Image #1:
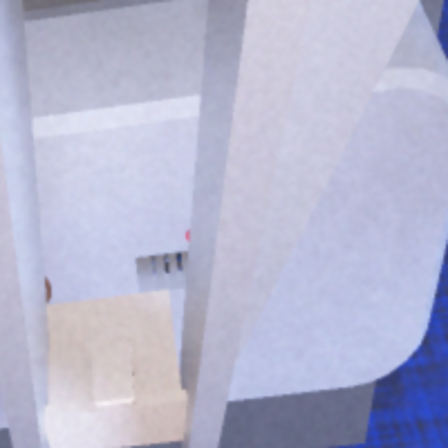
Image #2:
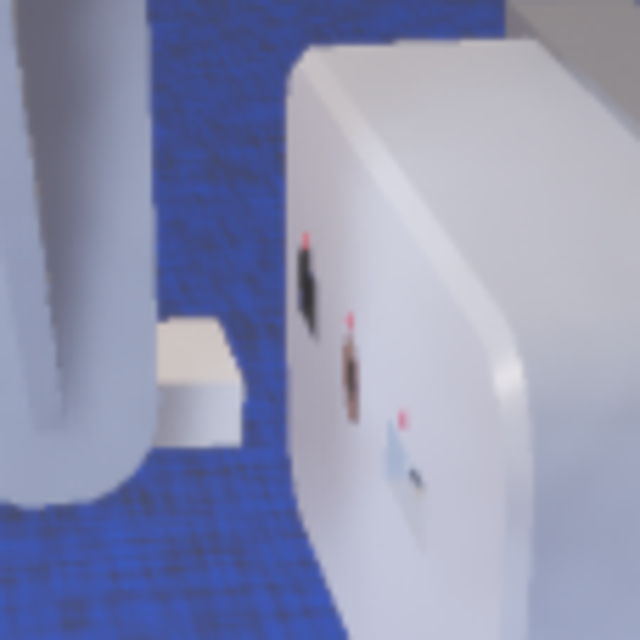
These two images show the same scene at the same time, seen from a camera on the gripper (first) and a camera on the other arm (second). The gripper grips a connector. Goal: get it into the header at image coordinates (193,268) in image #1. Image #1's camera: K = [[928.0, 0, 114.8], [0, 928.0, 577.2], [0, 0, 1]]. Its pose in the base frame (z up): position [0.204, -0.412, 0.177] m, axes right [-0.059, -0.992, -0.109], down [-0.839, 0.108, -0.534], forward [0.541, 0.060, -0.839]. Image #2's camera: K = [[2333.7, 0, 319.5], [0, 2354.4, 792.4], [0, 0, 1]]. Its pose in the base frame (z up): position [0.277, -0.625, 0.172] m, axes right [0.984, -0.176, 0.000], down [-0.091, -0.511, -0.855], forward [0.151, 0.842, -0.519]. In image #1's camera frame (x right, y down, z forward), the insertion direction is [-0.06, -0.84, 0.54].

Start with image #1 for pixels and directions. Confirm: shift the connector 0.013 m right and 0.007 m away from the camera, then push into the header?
No. Tilt the connector's back end 2 degrees away from the camera, pivoting on its leading end. Then make that move, and push it straight in.
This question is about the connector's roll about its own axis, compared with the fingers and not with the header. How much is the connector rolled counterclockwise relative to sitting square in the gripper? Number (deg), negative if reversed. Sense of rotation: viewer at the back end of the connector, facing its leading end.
7
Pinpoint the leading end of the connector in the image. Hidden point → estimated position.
[110, 314]
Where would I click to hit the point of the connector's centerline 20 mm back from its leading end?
[117, 415]
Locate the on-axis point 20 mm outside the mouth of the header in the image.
[208, 360]
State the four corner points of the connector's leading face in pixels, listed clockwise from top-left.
[47, 303], [168, 288], [171, 325], [54, 339]
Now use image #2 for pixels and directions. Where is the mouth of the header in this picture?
[404, 482]
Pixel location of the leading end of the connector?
[230, 381]
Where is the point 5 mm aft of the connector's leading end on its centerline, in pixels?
[180, 382]
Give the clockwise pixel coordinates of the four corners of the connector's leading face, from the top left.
[219, 320], [243, 381], [242, 445], [218, 381]
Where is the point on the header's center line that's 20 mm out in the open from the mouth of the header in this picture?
[199, 497]
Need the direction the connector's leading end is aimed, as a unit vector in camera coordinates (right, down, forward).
[0.98, -0.05, 0.17]
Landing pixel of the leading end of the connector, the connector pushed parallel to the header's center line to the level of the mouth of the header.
[378, 371]
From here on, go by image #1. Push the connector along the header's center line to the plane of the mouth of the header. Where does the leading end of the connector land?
[104, 246]
